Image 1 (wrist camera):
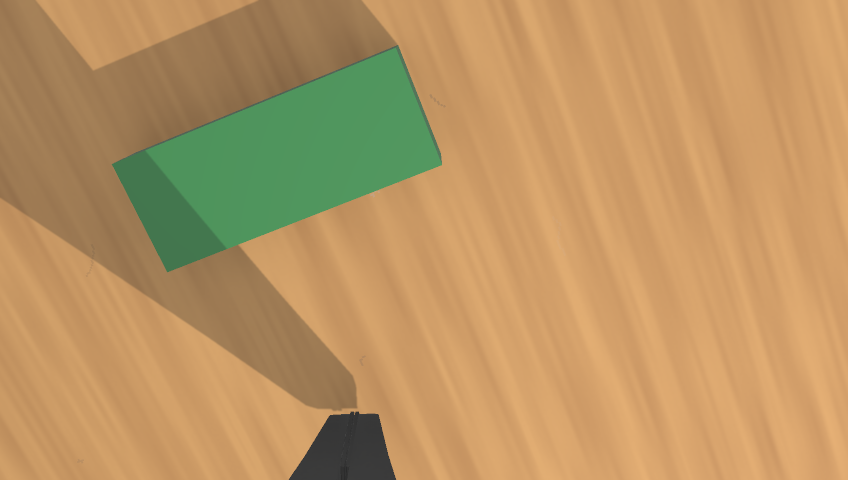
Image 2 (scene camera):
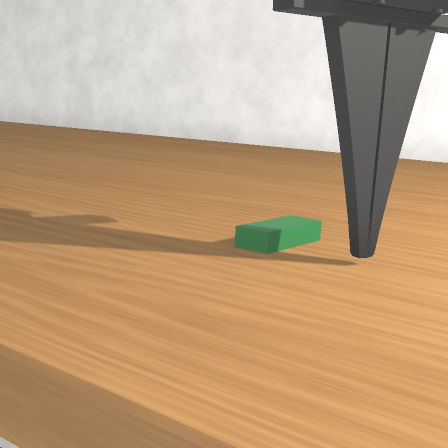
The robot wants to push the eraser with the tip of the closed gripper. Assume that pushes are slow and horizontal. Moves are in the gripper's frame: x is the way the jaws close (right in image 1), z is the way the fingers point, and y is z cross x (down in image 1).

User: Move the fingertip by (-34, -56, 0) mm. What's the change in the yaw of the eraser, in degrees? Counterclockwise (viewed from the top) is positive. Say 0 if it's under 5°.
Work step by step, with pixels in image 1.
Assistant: The push goes from (355, 425) to (145, 139).
In image 1, it goes mostly up.
The center of mass is at (282, 158).
The push's line passes left of the center of mass.
Pushing up, left of the center of mass, turns it clockwise.
Answer: -43
